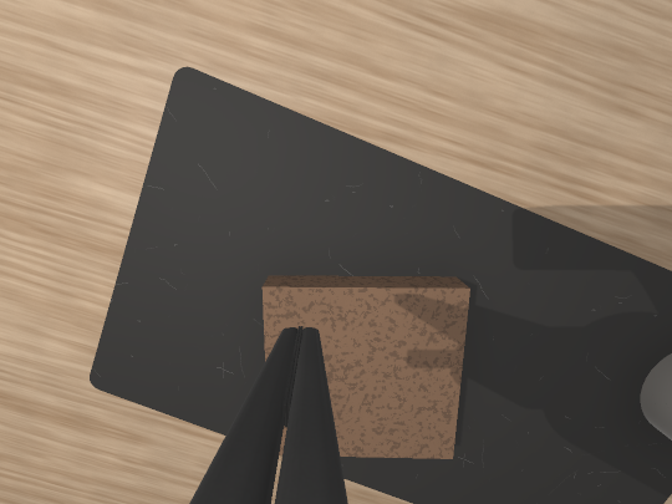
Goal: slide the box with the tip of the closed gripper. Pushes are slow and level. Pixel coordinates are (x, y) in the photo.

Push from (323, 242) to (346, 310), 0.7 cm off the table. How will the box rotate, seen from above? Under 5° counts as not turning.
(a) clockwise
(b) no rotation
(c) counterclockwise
b
